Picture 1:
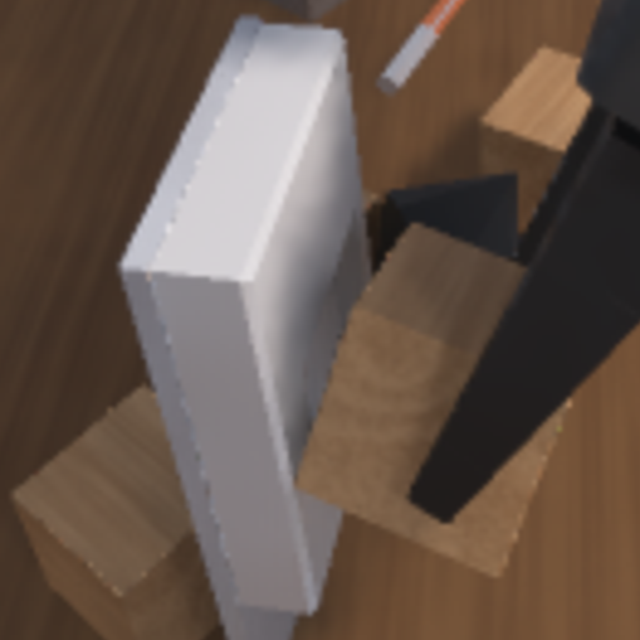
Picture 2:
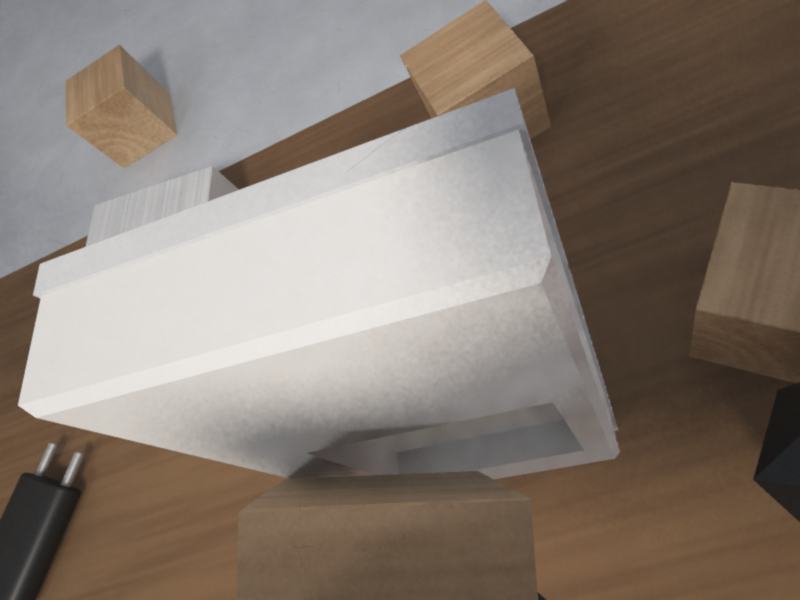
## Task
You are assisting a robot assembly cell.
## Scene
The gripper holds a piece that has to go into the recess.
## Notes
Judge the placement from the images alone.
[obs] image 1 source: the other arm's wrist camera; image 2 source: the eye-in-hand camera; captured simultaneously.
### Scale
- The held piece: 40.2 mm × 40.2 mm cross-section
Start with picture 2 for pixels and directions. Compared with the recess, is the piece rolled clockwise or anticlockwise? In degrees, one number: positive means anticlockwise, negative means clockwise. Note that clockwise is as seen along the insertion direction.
-23.9
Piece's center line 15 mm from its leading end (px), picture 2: (386, 580)
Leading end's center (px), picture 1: (355, 348)
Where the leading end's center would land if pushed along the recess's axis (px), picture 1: (321, 343)
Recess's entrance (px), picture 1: (341, 352)
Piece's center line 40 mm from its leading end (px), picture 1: (548, 430)
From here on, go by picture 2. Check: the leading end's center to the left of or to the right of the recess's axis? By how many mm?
Left, 14 mm
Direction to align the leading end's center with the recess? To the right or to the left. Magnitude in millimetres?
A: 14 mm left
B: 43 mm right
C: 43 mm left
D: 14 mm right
D
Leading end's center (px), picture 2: (384, 486)
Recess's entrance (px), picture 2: (459, 451)
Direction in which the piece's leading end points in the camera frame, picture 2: [-0.03, -0.98, 0.20]
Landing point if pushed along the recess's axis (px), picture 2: (381, 447)
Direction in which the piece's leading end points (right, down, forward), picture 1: [-0.92, -0.36, 0.16]
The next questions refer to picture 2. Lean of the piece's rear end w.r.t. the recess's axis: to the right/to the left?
Left
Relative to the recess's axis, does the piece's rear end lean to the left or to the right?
Left
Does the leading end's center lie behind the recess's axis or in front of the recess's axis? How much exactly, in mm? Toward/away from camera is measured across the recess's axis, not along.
In front, 11 mm
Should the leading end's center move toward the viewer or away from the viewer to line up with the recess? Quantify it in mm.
Away, 11 mm
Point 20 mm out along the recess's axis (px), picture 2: (476, 564)
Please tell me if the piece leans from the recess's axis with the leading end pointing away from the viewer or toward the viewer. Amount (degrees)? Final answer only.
Toward, 15.7 degrees
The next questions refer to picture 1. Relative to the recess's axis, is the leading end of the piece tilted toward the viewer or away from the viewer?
Toward
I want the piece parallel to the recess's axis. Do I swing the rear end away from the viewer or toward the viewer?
Toward
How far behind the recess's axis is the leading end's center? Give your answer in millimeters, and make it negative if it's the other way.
-18
